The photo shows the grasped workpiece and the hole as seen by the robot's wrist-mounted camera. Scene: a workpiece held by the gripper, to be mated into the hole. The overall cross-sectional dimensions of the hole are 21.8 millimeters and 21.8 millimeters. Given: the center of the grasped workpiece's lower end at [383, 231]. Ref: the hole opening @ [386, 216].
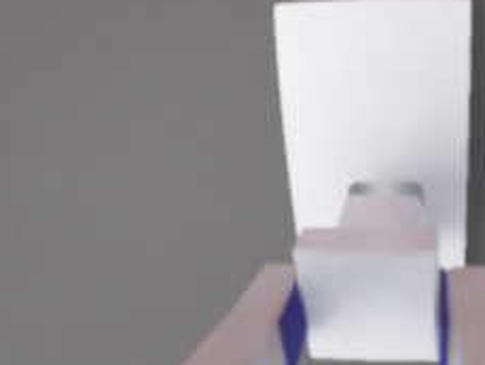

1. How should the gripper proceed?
It's lined up and straight, so guide it straight in.

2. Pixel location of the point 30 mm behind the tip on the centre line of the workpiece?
[371, 296]

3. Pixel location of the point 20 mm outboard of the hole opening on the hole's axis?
[380, 253]

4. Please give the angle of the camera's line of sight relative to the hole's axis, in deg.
28°

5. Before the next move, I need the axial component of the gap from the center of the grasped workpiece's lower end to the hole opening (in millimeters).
8.6 mm

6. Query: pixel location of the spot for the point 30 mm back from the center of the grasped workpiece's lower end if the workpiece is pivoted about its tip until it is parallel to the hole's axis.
[372, 297]

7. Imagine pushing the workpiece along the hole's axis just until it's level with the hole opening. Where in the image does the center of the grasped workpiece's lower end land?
[386, 216]
